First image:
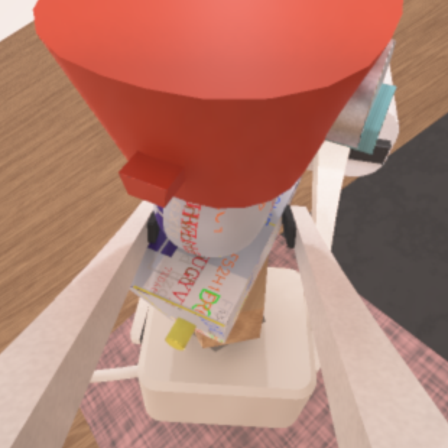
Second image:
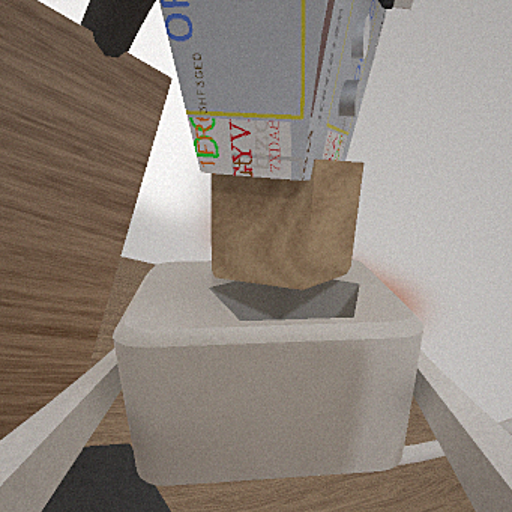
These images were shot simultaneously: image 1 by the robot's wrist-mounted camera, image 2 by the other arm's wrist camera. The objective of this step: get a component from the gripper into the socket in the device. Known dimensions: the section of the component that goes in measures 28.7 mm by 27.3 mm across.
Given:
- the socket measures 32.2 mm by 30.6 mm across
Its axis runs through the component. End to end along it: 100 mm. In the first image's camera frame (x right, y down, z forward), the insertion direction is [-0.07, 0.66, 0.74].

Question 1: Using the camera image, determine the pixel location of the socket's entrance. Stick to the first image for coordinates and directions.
(218, 304)
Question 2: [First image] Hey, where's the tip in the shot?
(224, 309)
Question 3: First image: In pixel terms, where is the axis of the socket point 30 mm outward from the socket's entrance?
(223, 250)
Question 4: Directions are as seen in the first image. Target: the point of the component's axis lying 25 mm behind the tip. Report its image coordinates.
(224, 268)
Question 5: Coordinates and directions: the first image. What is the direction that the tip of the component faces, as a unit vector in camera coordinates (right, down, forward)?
[-0.01, 0.64, 0.77]
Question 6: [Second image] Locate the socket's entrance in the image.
(288, 293)
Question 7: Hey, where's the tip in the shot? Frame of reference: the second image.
(276, 270)
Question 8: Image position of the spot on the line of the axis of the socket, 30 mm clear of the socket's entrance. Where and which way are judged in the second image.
(291, 123)
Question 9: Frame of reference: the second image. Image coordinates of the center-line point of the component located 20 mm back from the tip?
(282, 163)
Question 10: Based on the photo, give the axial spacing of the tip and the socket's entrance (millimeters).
4 mm
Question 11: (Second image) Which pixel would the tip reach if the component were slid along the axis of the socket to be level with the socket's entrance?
(276, 287)
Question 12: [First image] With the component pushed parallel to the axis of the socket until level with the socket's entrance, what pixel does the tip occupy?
(223, 315)
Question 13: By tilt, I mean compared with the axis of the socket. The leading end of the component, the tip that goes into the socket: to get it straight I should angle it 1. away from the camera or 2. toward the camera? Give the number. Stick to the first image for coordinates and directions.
2
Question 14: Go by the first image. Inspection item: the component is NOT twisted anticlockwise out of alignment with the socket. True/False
True
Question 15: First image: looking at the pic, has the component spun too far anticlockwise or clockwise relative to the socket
clockwise
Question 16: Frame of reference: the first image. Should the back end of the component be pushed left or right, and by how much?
Right, 3°
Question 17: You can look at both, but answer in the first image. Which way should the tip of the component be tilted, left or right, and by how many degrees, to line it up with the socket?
Left, 3 degrees
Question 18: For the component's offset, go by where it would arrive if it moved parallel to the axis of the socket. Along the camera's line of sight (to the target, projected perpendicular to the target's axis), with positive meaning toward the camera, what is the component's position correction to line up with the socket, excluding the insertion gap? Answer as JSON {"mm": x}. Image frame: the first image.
{"mm": -4}
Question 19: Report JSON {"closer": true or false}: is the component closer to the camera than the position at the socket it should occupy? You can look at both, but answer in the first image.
{"closer": true}
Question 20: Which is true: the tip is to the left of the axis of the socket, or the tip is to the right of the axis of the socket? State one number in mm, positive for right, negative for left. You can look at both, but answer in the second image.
-2
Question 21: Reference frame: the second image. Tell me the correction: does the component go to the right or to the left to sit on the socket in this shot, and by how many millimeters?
To the right, 2 millimeters
